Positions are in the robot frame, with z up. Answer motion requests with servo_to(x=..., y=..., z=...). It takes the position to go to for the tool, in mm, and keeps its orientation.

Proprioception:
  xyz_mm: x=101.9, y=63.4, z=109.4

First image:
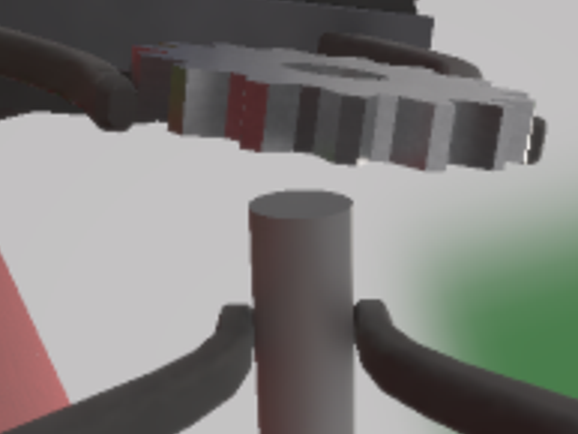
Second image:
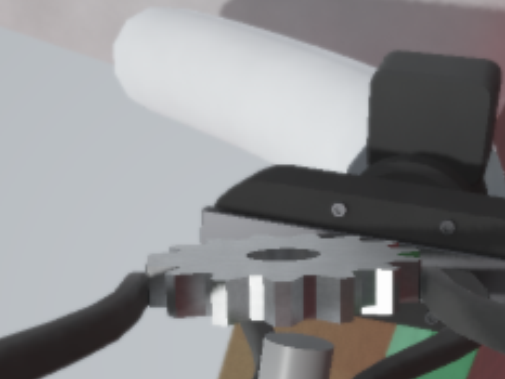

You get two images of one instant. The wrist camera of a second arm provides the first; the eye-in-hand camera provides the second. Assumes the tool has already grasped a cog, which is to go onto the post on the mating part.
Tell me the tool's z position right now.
109.4 mm
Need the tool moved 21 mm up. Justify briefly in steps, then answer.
Now at x=101.9, y=63.4, z=109.4
Move by x=0.0, y=0.0, z=21.0
x: 101.9 + 0.0 = 101.9
y: 63.4 + 0.0 = 63.4
z: 109.4 + 21.0 = 130.4
=> servo_to(x=101.9, y=63.4, z=130.4)
